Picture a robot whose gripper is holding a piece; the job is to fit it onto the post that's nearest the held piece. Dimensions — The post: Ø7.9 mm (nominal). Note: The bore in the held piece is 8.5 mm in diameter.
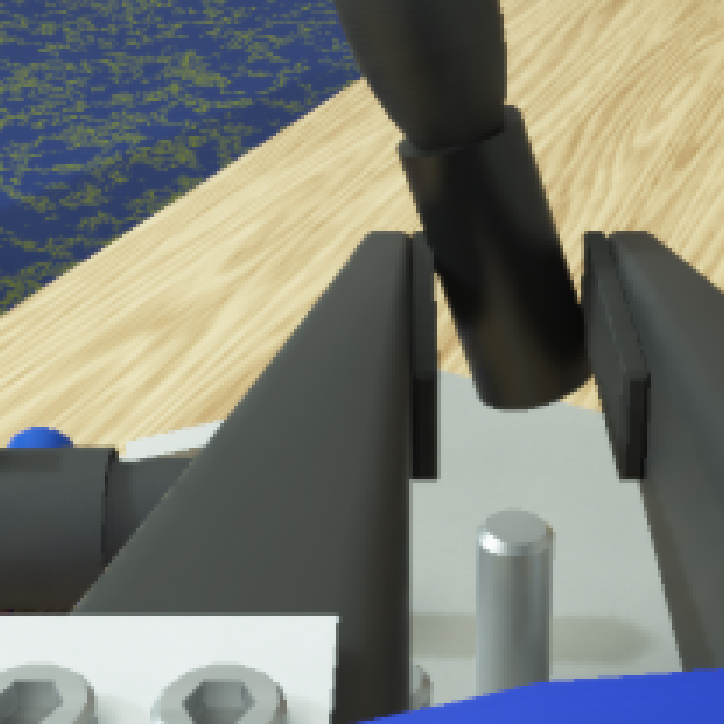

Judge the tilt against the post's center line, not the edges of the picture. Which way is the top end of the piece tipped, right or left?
It's tipped left.
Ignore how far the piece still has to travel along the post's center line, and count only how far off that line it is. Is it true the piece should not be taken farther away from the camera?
No
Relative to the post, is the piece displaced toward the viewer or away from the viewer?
Toward the viewer
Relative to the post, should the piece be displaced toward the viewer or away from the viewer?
Away from the viewer
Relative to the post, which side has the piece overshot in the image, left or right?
Right
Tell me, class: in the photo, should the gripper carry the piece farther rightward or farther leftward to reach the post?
It should carry it farther leftward.
